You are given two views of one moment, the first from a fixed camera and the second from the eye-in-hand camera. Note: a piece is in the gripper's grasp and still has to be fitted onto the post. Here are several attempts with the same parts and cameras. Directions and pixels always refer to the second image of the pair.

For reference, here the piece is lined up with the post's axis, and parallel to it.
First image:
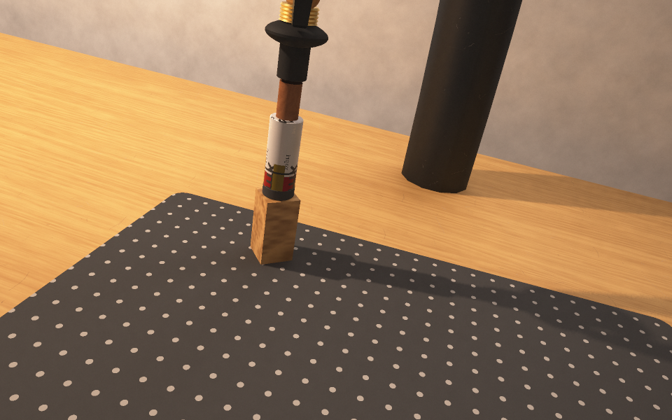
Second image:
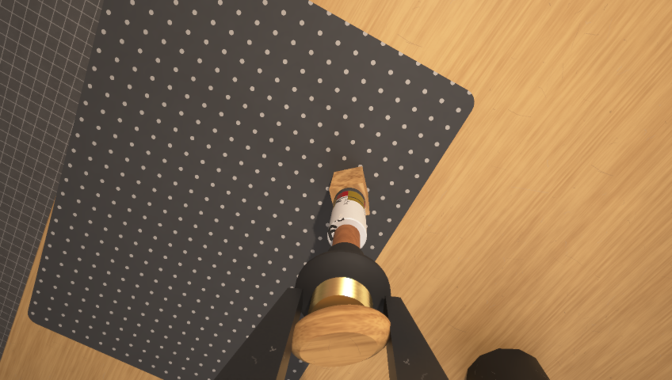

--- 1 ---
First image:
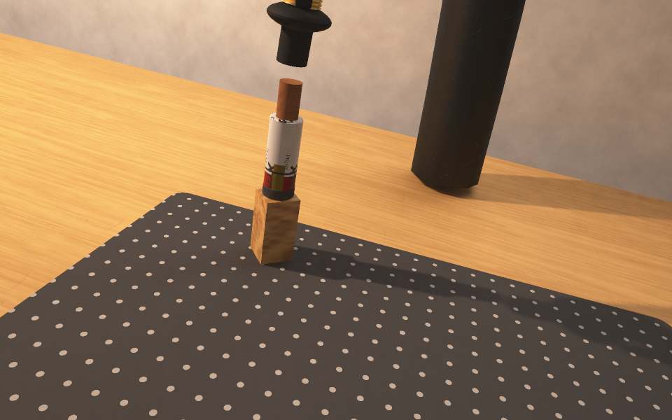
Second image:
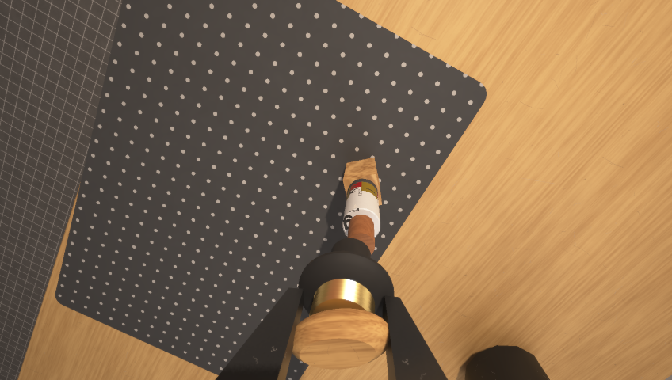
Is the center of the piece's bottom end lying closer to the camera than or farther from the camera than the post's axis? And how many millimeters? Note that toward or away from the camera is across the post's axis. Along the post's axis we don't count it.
2 mm closer
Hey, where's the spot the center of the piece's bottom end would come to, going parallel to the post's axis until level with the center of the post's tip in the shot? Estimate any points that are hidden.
(352, 242)
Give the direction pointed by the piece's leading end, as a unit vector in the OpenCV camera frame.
[0.12, -0.38, 0.92]
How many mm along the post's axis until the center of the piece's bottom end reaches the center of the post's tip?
12 mm

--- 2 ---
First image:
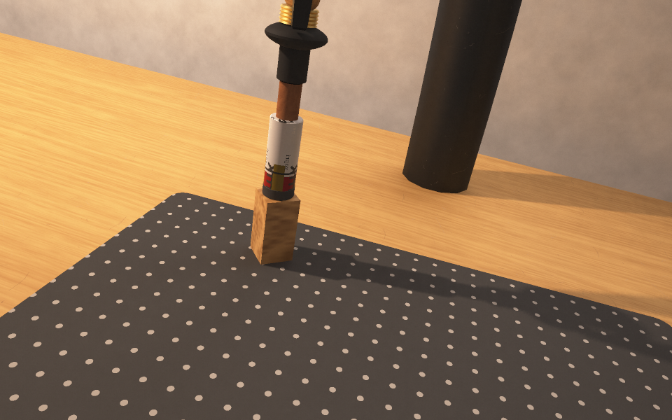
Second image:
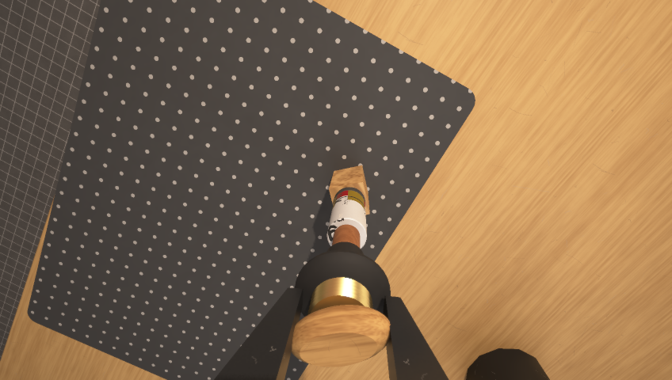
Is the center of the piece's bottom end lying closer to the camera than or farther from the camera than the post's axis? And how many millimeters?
0 mm
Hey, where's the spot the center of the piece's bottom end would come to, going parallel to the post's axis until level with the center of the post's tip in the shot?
(344, 258)
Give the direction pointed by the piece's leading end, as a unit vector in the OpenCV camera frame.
[0.06, -0.31, 0.95]
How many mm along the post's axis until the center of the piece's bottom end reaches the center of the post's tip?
1 mm

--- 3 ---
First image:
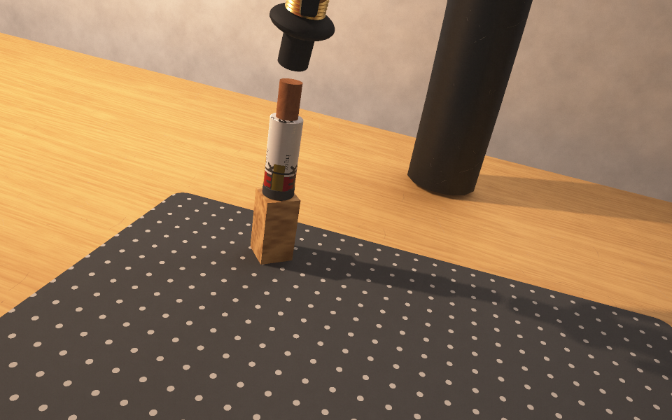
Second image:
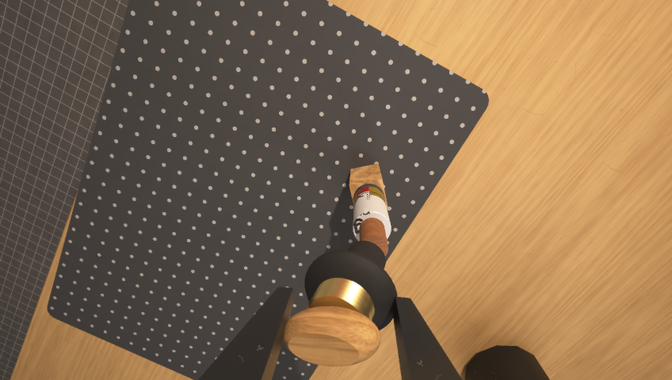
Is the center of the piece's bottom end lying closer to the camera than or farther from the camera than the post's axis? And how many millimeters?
1 mm closer
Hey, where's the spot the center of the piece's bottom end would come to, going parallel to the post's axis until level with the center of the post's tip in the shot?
(365, 246)
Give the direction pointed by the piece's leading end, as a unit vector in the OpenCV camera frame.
[0.33, -0.34, 0.88]
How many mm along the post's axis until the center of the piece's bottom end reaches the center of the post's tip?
12 mm
